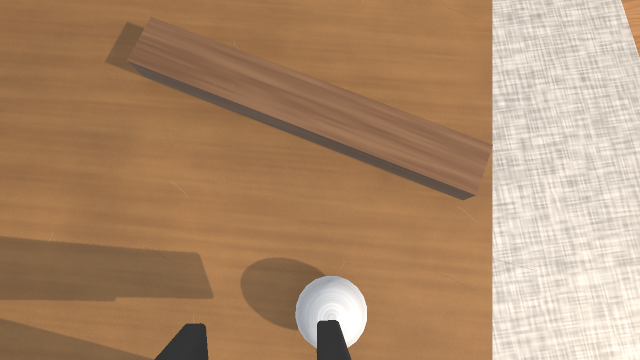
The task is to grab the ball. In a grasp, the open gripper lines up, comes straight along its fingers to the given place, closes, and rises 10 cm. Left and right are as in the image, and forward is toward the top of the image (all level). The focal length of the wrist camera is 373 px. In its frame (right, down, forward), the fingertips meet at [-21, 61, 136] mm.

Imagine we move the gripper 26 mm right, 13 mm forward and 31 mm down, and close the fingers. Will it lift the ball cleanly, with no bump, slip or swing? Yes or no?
Yes
